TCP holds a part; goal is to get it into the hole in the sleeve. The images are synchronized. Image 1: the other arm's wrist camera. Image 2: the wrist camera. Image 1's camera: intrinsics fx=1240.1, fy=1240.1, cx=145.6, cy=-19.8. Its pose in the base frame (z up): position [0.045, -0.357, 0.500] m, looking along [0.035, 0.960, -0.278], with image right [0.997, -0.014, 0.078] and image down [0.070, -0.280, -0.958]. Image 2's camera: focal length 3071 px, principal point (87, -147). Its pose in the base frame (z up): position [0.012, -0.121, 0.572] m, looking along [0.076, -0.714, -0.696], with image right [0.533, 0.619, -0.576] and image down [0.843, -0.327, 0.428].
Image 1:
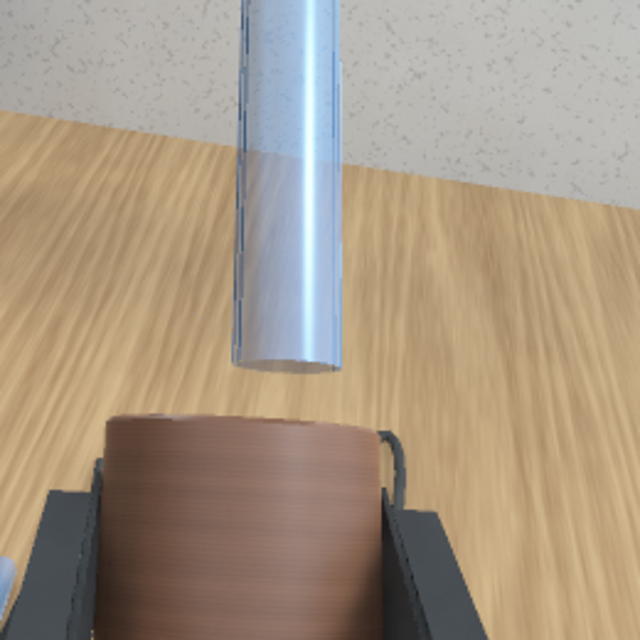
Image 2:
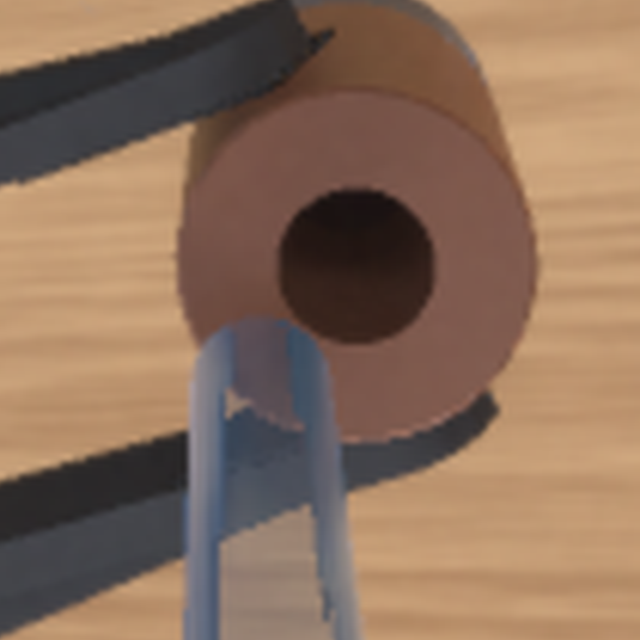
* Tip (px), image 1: (286, 366)
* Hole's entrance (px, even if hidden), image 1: (241, 424)
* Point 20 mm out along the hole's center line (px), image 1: (246, 200)
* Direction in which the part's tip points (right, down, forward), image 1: [-0.06, 0.91, -0.40]
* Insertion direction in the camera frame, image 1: [-0.05, 0.92, -0.38]
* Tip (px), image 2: (260, 386)
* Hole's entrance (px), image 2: (356, 266)
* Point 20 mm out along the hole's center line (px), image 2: (364, 354)
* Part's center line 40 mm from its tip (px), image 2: (272, 613)
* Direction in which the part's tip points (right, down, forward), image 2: [0.04, -0.12, 0.99]
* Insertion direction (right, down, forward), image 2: [0.06, -0.13, 0.99]
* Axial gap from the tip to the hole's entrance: 4.3 mm
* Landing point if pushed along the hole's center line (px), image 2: (261, 366)
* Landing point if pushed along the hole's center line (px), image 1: (286, 421)
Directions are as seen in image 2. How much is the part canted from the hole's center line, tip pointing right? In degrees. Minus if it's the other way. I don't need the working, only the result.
-1
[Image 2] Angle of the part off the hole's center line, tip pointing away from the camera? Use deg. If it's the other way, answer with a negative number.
0
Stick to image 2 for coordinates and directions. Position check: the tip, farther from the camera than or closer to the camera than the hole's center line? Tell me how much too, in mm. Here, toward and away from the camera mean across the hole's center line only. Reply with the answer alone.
Farther, 6.6 mm
